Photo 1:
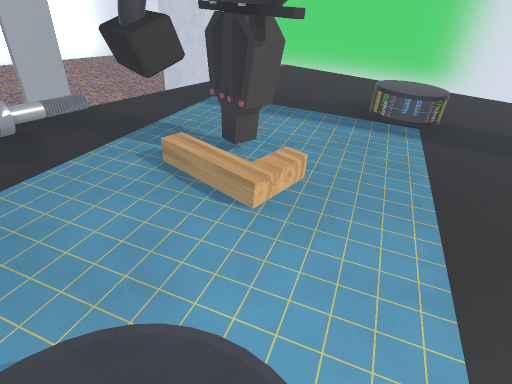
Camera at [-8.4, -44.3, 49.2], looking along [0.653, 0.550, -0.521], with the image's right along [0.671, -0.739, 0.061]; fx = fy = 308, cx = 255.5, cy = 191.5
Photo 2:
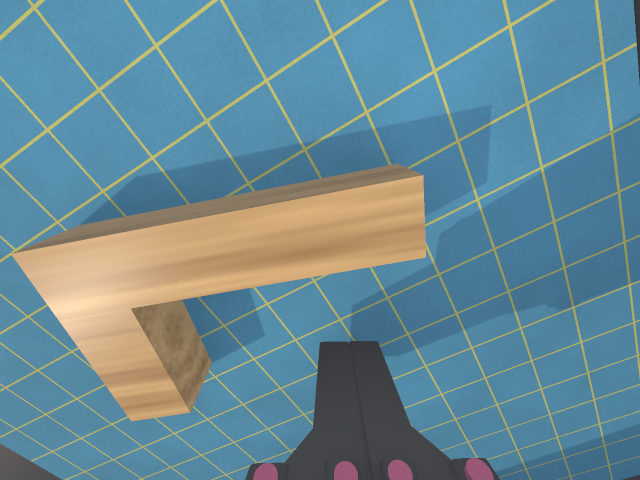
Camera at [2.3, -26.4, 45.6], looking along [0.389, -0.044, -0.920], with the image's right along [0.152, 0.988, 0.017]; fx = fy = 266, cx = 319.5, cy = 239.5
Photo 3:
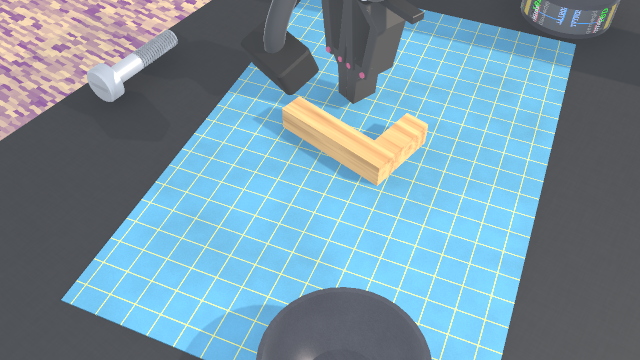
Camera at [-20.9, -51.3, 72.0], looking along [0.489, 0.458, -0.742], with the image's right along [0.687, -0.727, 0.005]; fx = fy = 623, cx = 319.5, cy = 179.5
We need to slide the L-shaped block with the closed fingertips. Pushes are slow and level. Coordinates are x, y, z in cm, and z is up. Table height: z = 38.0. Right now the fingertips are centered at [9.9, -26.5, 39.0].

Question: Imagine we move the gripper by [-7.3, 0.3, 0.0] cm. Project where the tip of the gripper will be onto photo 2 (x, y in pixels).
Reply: [327, 140]

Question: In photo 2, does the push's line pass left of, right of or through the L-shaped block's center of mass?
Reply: Right of it

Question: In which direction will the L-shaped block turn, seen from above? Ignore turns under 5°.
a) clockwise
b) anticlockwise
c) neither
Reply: b
